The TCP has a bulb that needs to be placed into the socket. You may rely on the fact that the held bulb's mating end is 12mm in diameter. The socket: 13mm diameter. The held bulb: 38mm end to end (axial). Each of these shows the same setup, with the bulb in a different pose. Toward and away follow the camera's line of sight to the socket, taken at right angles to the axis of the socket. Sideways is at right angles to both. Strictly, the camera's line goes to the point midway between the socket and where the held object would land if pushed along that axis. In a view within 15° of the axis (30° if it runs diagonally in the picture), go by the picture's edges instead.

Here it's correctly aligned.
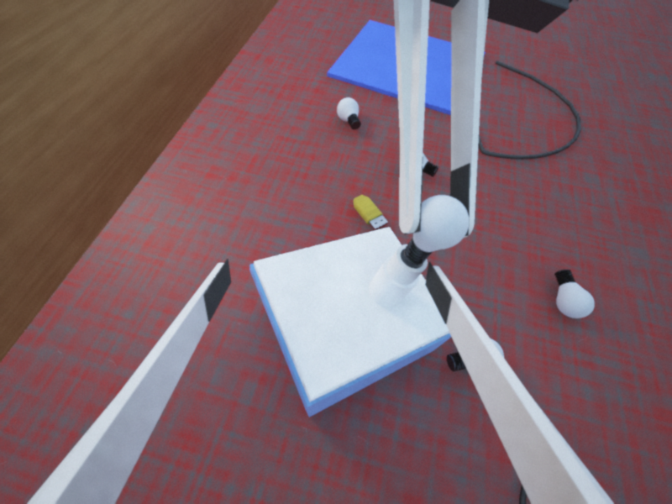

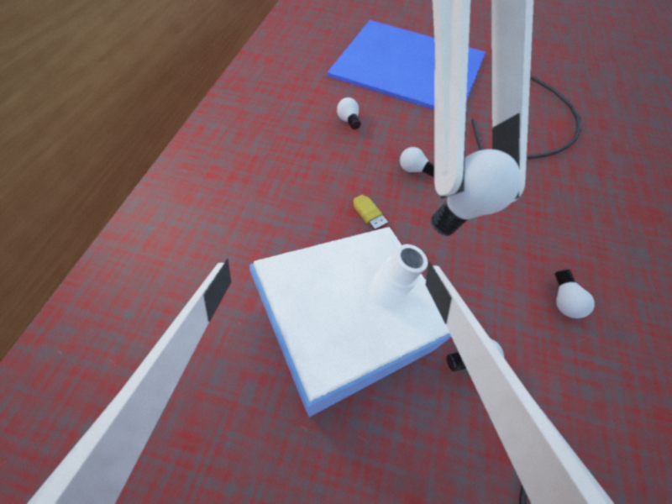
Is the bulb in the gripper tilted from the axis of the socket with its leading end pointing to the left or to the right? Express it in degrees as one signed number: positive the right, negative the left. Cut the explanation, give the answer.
-5.5
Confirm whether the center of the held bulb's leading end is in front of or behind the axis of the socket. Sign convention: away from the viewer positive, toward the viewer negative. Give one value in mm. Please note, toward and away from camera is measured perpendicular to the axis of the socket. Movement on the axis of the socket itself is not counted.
-2.9
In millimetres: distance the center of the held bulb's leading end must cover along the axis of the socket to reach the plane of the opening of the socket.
29.7 mm

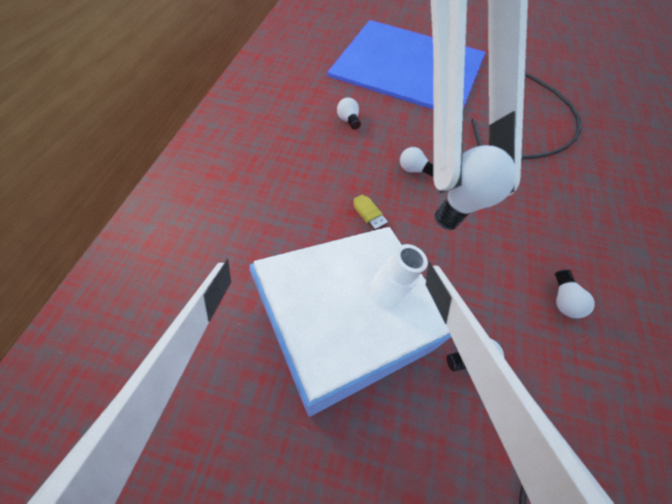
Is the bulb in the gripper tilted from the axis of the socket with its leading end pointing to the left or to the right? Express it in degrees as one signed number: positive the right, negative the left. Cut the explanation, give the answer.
-1.1
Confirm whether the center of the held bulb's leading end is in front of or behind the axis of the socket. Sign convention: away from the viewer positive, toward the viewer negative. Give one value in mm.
4.8
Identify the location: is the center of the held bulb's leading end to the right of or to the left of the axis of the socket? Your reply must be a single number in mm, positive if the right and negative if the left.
1.3
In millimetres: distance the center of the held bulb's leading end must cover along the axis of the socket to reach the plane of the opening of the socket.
27.2 mm

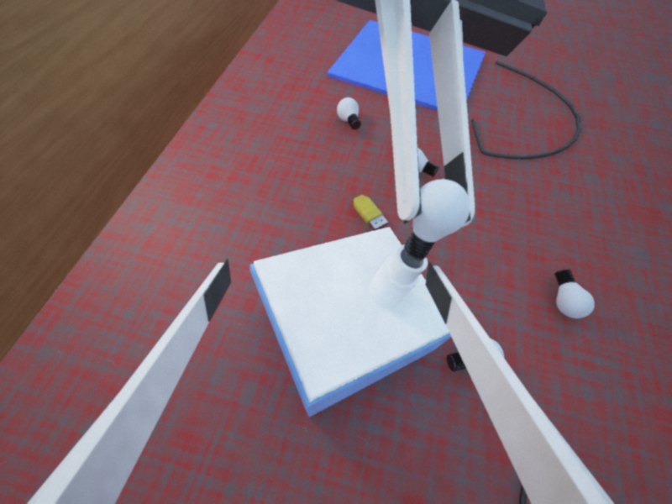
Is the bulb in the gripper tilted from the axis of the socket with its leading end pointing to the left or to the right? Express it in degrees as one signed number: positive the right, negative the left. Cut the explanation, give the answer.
6.5
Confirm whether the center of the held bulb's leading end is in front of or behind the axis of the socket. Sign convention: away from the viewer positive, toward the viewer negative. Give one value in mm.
-5.3
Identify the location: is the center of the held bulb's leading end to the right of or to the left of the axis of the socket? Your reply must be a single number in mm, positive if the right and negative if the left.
-0.8
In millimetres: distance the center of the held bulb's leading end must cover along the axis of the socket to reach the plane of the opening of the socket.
9.6 mm

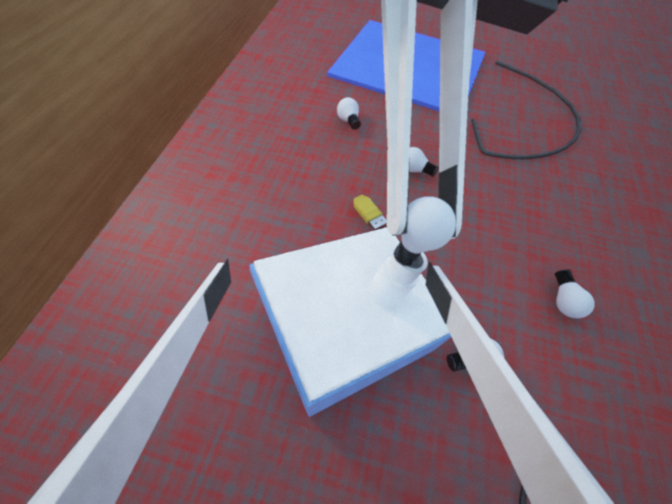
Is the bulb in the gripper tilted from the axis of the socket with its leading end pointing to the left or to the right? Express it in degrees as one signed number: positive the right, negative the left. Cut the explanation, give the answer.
0.9
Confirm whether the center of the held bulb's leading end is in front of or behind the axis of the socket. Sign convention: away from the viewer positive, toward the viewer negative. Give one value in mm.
-3.2
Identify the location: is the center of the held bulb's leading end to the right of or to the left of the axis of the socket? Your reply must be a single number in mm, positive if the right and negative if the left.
-3.6
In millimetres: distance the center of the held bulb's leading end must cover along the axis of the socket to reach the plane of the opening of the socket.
0.3 mm

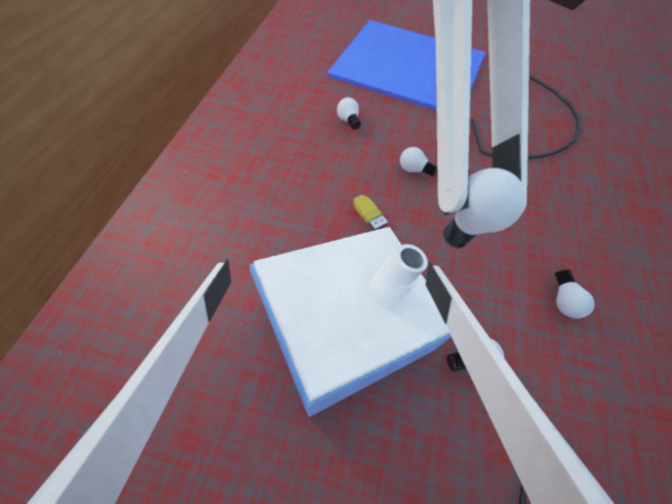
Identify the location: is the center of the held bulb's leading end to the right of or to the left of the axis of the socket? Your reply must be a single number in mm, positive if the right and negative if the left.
9.0
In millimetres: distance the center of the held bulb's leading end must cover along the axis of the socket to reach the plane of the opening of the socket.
25.8 mm

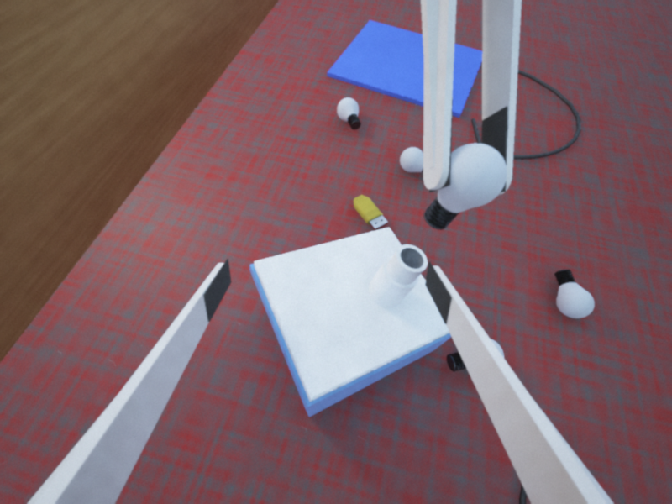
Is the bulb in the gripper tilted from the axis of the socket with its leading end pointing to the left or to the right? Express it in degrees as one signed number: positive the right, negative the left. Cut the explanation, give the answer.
-2.1
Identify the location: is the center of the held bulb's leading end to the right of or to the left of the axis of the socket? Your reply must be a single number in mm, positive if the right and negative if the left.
-2.4
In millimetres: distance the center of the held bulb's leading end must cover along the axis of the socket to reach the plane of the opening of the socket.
28.4 mm

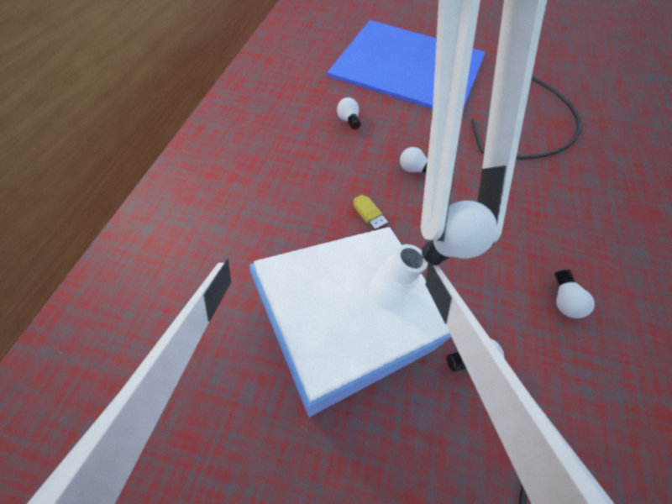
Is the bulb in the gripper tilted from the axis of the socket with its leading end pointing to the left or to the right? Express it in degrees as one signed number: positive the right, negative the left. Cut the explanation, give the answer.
-7.8
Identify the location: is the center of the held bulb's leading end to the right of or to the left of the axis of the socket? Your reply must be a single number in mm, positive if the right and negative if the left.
6.4
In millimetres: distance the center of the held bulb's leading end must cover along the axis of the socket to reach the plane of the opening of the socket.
9.6 mm
